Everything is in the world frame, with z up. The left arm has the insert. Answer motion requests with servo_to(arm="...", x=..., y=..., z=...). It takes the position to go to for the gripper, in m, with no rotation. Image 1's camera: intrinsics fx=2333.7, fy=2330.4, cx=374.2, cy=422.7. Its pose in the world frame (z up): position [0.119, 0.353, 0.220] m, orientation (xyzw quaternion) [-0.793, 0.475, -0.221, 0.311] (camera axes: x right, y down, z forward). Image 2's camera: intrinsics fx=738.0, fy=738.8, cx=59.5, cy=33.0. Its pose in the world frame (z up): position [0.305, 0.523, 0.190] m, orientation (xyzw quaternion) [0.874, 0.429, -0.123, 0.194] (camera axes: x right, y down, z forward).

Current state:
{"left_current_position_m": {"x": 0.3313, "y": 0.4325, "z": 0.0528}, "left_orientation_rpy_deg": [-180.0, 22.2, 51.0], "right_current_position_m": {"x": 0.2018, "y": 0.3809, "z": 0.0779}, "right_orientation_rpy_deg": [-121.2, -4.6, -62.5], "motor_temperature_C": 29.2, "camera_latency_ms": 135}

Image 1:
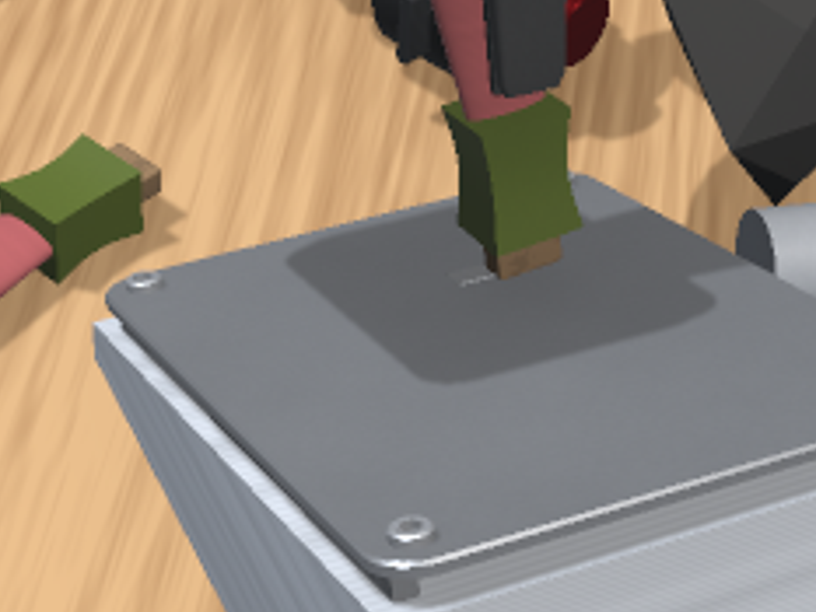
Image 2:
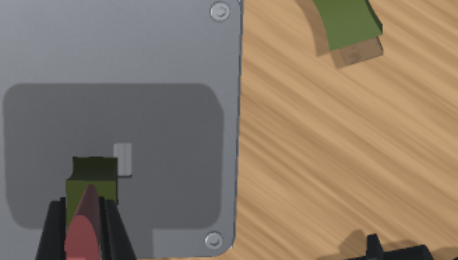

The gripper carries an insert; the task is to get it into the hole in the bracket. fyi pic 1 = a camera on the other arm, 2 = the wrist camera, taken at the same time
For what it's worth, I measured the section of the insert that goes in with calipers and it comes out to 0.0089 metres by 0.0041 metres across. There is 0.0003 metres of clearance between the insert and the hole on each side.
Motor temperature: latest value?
29.2 C
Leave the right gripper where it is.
servo_to(arm="right", x=0.2018, y=0.3809, z=0.0779)
